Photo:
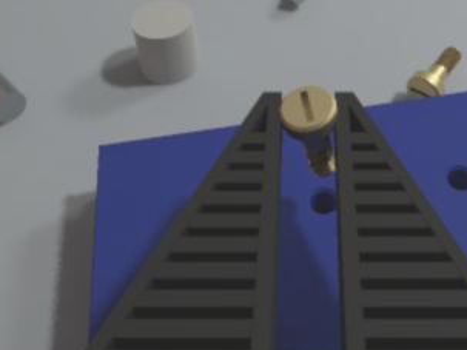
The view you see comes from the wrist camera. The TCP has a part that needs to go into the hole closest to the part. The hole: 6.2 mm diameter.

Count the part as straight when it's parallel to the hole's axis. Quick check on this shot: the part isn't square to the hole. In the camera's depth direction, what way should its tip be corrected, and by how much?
Toward the camera, 5°
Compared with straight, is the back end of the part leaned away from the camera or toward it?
Toward the camera
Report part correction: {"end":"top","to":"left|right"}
{"end":"top","to":"right"}
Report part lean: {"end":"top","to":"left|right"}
{"end":"top","to":"left"}
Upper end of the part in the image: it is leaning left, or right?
left
